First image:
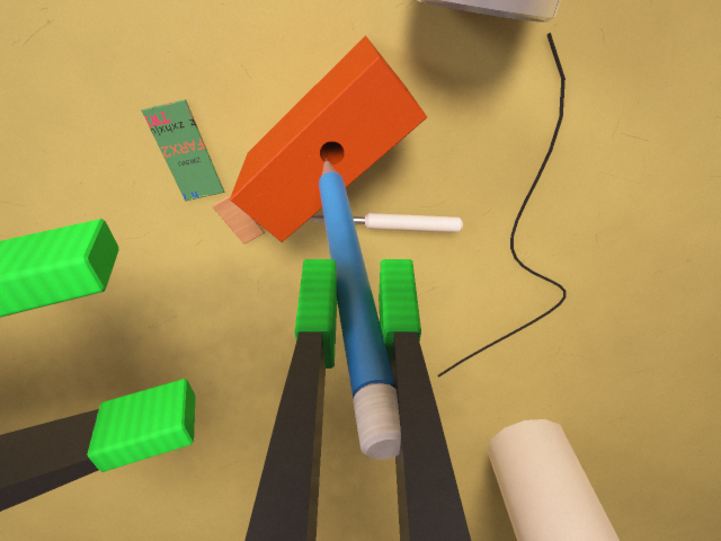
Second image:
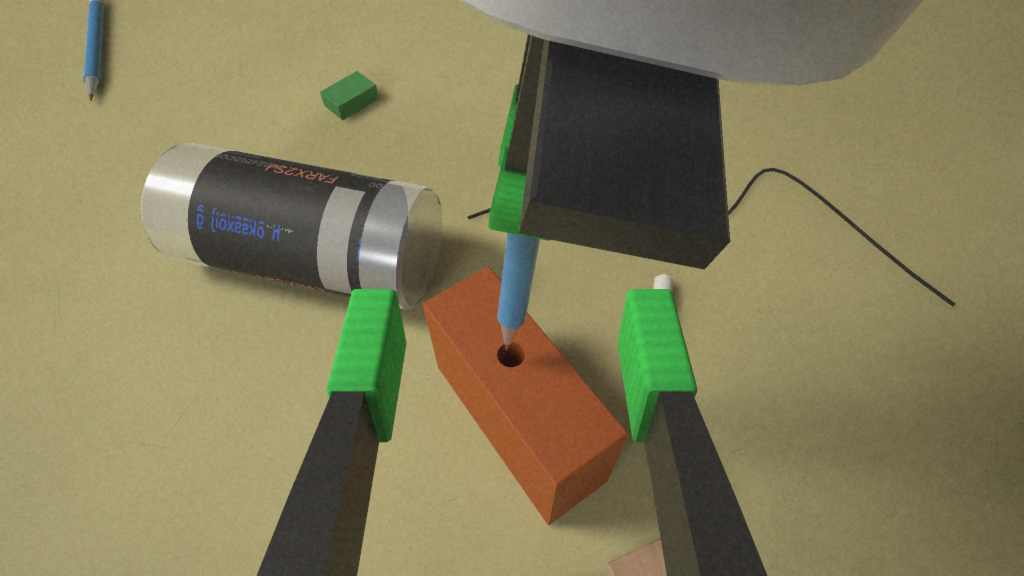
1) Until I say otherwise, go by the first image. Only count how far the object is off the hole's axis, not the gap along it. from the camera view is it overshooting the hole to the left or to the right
to the left
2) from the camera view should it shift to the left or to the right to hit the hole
to the right
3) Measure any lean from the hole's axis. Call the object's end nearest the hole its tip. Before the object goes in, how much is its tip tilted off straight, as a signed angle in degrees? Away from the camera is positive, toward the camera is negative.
-5°
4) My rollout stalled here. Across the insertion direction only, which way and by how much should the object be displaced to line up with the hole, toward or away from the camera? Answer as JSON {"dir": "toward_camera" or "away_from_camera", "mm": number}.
{"dir": "away_from_camera", "mm": 1}
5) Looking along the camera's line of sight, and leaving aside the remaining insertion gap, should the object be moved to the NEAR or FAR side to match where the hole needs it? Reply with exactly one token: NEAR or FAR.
FAR
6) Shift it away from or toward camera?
Away
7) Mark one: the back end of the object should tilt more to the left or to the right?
left
